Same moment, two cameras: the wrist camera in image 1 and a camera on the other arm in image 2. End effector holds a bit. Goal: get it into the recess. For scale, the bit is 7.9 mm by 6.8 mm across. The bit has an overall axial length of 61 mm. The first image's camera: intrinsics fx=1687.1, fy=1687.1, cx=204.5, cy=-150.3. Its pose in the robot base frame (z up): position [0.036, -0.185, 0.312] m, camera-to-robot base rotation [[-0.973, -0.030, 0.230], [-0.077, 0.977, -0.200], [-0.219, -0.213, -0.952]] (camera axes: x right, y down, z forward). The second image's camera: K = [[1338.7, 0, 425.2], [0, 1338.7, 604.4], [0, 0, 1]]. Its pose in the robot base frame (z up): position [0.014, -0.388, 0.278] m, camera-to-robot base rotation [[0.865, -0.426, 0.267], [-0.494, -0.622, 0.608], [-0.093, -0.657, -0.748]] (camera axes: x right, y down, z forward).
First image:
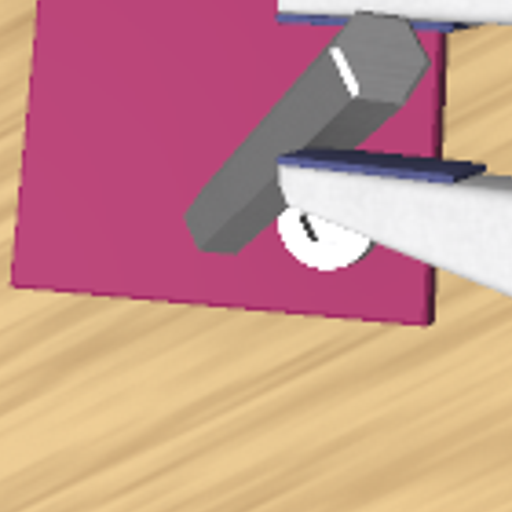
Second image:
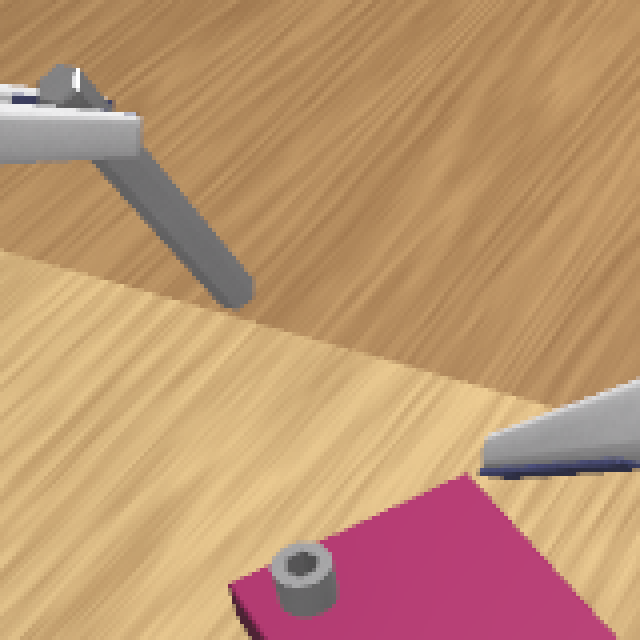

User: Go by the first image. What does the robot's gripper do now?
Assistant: Swing the bit's rear end 23 deg to the left and 11 deg toward the bottom of the picture, pivoting on its tip. Move the bit 0.5 mm toward the top of the picture. Then push it straight in.
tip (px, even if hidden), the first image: (218, 221)
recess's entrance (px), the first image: (326, 219)
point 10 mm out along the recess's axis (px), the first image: (315, 219)
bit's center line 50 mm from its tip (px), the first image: (343, 95)
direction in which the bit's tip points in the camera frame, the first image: [-0.19, 0.40, 0.90]
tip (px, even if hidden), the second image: (237, 293)
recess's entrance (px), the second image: (301, 564)
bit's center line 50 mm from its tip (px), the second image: (97, 130)
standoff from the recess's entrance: 73.5 mm
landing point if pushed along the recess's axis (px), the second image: (301, 561)
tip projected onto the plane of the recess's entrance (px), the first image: (323, 223)
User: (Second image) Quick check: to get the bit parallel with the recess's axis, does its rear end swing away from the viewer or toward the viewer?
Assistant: away
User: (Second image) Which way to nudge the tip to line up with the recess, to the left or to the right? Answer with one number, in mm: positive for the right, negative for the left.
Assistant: -0.2
